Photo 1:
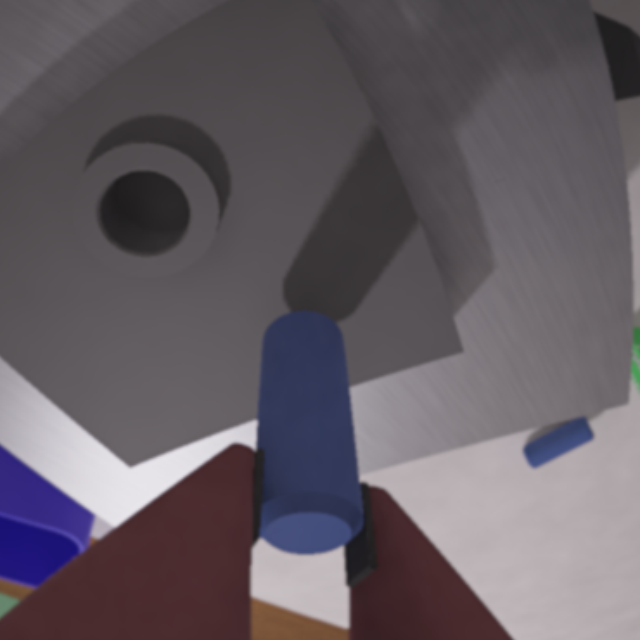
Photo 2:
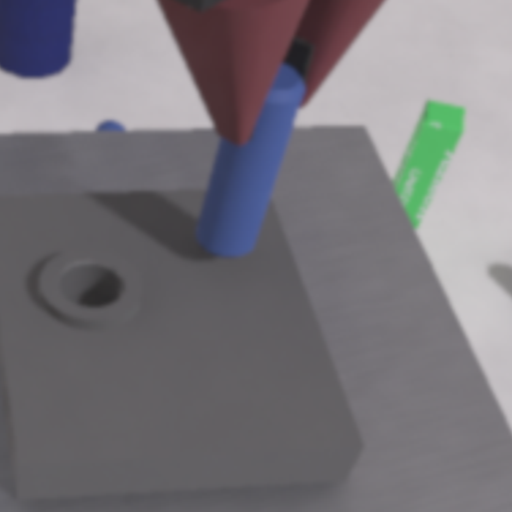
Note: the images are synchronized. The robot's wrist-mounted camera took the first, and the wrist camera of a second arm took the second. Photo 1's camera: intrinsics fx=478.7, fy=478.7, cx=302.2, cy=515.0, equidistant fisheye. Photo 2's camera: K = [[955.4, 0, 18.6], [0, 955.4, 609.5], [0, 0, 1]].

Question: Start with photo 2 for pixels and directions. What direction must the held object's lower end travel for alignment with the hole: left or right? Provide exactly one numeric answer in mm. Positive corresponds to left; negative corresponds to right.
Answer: 34
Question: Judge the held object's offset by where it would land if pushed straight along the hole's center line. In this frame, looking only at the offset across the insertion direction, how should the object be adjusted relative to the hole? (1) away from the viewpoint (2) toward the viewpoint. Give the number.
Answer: 2
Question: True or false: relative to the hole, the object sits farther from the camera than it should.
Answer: True
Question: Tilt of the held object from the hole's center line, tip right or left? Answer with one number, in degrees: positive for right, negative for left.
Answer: -1
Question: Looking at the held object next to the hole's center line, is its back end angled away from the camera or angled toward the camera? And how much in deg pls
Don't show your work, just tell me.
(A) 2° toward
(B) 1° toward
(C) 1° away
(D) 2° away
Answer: D
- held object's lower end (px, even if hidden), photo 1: (302, 338)
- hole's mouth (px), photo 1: (143, 214)
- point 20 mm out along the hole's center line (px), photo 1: (108, 263)
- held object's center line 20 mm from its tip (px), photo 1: (304, 404)
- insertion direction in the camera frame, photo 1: [0.01, -0.84, 0.54]
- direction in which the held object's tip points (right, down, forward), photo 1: [-0.01, -0.85, 0.53]
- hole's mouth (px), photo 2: (91, 283)
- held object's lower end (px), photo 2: (223, 242)
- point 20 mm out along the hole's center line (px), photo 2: (99, 220)
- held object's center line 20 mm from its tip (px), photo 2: (242, 178)
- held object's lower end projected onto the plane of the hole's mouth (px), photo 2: (222, 247)
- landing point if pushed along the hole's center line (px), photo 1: (303, 333)
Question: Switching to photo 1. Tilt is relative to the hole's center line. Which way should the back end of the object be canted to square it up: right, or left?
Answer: It should be canted left.
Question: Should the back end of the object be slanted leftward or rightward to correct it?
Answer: It should be slanted leftward.
